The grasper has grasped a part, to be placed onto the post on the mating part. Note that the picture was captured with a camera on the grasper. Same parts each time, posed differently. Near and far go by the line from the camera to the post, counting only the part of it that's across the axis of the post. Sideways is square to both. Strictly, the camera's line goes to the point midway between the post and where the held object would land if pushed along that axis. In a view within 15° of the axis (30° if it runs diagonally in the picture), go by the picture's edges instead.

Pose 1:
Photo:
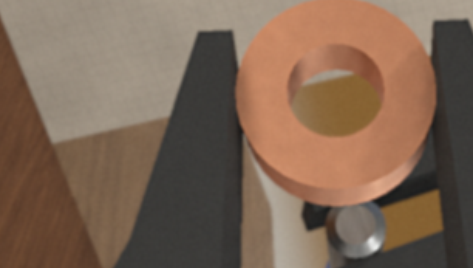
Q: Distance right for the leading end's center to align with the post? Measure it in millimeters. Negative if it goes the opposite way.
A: 2.6

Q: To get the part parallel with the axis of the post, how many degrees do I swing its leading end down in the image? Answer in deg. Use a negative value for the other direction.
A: 0

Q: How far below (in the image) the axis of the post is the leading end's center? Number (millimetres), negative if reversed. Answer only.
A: -2.9
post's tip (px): (355, 224)
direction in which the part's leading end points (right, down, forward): [0.04, 0.37, 0.93]

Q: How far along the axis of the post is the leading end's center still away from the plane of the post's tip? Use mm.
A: Unclear when looking along the axis: about 43 to 64 mm. A look from the side would help.

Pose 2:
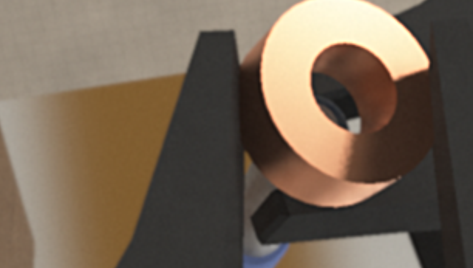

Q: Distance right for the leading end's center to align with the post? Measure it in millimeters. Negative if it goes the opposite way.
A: 0.1

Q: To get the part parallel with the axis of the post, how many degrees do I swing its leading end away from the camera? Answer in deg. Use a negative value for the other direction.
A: 10

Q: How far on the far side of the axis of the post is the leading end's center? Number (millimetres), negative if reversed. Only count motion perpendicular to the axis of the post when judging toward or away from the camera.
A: 0.0
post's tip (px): (312, 128)
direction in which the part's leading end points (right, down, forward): [-0.42, 0.41, 0.81]
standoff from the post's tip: 5.4 mm

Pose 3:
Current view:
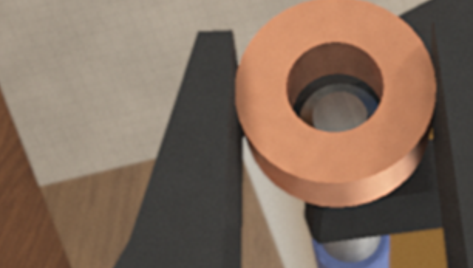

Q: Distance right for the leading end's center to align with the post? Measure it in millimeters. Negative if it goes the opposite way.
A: 0.3

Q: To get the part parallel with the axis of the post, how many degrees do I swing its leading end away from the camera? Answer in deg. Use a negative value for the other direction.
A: 1

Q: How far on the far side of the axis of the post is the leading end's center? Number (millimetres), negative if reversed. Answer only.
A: -0.2
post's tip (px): (340, 117)
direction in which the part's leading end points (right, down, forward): [0.06, 0.45, 0.89]
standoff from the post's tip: 1.1 mm

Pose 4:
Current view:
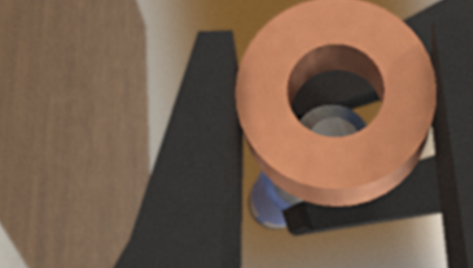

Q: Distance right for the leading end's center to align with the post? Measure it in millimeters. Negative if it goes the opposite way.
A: 0.0

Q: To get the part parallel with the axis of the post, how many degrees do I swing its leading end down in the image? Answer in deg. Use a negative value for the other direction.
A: -9

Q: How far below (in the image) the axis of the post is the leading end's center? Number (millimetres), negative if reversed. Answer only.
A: -3.8
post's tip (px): (334, 144)
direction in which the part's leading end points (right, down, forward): [0.04, 0.37, 0.93]

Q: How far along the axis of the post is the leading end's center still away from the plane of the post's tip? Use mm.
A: Unclear when looking along the axis: about 0 to 6 mm. A look from the side would help.

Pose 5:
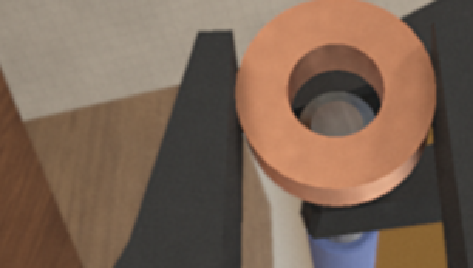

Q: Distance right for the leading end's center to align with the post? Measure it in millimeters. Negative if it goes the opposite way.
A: 0.0

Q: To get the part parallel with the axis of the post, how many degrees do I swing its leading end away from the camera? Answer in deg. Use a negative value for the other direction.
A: 0

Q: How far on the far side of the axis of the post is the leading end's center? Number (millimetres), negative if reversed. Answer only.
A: 0.0
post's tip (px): (337, 126)
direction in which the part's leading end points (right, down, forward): [0.04, 0.37, 0.93]
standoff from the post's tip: 6.1 mm

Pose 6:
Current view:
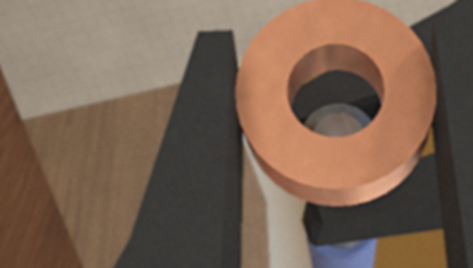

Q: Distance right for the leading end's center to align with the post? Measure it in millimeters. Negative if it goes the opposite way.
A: 0.2

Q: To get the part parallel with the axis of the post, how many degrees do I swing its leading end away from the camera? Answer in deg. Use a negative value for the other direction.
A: 0

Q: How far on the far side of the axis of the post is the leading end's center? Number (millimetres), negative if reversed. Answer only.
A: 0.4
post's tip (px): (338, 137)
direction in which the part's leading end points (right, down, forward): [0.04, 0.37, 0.93]
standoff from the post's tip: 10.6 mm

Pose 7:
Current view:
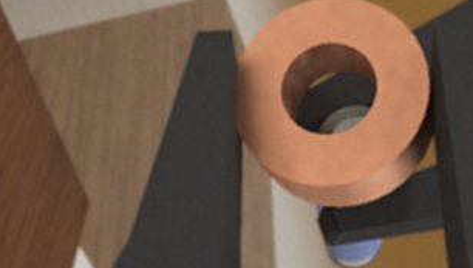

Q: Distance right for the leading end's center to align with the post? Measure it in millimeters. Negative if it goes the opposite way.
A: 2.0

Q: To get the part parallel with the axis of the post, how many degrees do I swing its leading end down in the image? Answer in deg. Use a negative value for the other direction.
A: -8

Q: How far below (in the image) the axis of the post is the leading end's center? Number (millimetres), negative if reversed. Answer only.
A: -3.5
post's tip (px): (357, 144)
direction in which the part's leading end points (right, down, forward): [0.20, 0.41, 0.89]

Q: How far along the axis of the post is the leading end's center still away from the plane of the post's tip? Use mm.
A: Unclear when looking along the axis: about 0 to 6 mm. A look from the side would help.

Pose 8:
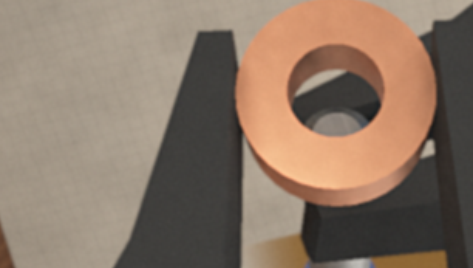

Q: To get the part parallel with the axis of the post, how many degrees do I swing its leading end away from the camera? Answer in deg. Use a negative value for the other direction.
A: -11

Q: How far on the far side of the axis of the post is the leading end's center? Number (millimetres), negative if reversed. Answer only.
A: -3.9
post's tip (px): (337, 134)
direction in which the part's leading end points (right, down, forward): [0.04, 0.37, 0.93]
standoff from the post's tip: 13.8 mm
